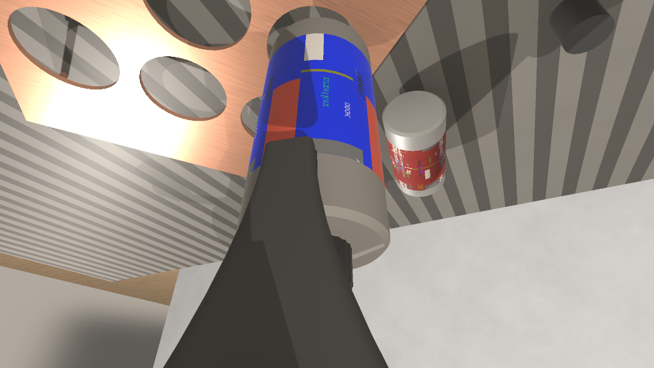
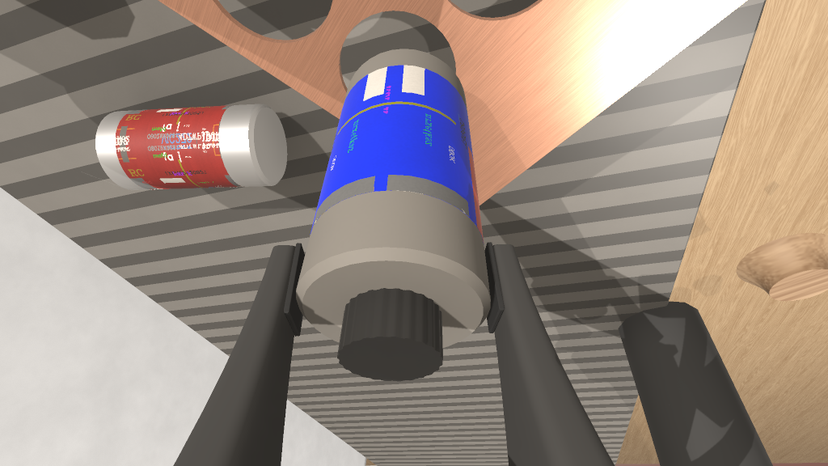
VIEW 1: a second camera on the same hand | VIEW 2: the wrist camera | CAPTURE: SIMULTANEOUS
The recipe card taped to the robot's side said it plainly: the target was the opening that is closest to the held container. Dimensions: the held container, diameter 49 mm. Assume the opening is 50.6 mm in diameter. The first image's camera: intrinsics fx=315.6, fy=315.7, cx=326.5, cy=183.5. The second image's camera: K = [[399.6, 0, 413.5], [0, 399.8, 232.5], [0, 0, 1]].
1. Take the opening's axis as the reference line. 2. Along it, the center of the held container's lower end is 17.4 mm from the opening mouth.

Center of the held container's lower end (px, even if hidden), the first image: (320, 64)
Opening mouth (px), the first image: (313, 53)
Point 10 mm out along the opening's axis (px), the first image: (313, 65)
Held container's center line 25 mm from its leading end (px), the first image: (319, 98)
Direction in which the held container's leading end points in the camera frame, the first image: [0.01, -0.82, 0.57]
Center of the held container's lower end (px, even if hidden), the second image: (406, 106)
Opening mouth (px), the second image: (397, 73)
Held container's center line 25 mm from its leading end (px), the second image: (403, 142)
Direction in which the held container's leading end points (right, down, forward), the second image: [0.02, -0.75, 0.66]
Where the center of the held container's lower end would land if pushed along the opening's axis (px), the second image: (408, 85)
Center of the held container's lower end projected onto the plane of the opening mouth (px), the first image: (321, 43)
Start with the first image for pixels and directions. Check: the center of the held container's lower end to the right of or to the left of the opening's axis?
Right
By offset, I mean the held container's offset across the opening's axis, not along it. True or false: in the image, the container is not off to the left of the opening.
True
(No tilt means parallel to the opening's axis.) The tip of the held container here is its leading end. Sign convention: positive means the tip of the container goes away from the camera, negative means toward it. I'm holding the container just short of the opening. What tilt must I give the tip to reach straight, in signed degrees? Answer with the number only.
-2
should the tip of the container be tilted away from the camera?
no
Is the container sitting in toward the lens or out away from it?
in
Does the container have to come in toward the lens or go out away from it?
out
